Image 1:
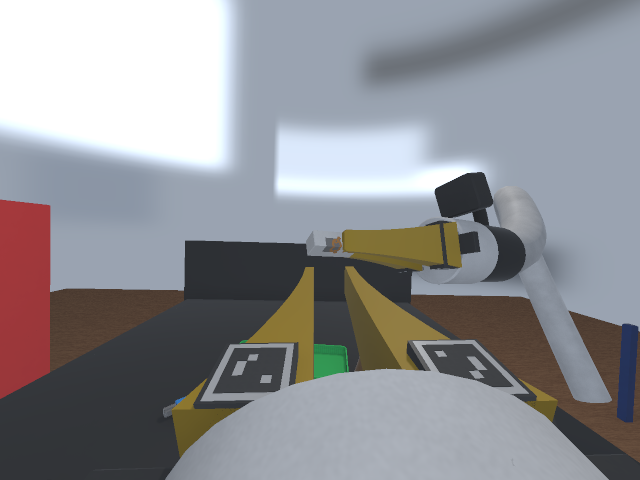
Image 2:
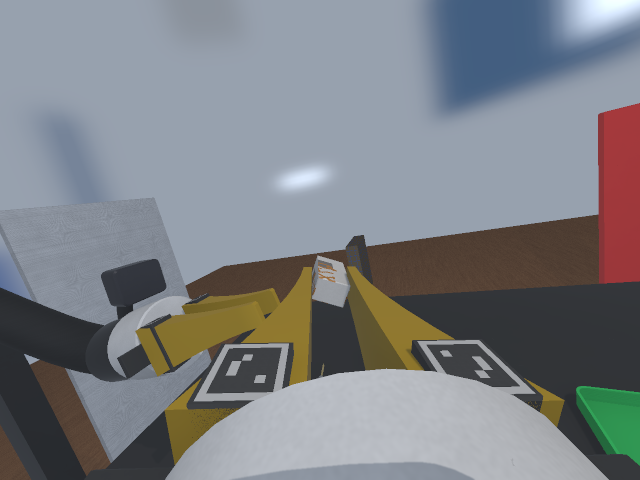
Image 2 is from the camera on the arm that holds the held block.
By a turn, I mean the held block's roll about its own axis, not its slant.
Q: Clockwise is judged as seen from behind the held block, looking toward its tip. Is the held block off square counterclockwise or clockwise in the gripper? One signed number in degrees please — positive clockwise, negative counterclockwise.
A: 17.3
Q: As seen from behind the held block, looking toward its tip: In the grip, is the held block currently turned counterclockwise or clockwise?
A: clockwise
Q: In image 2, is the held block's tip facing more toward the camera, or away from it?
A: away
